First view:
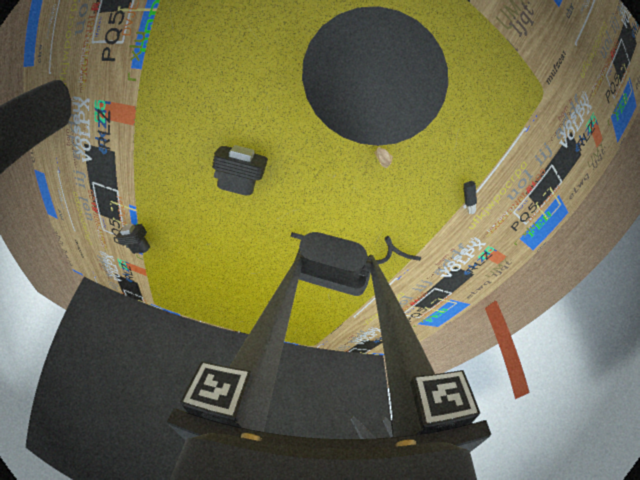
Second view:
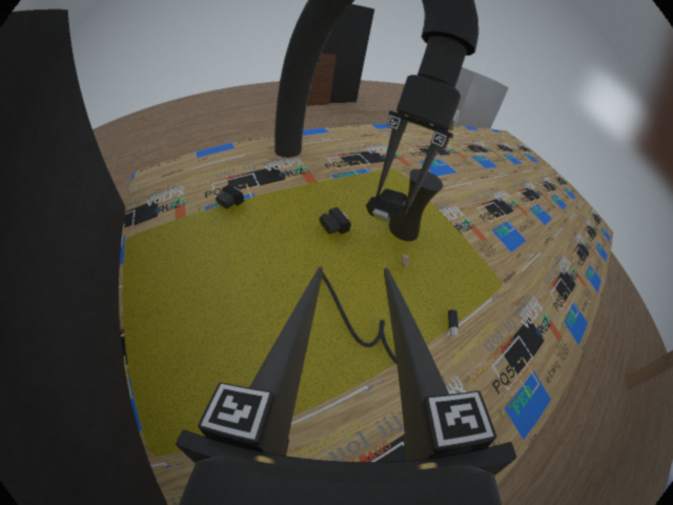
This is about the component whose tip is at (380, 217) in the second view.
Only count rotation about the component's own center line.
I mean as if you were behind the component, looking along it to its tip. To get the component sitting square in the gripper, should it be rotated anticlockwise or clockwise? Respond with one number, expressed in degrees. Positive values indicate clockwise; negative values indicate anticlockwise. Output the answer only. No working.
-15.0
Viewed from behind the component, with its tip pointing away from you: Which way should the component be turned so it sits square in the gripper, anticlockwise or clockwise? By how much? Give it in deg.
Anticlockwise, 15.0°
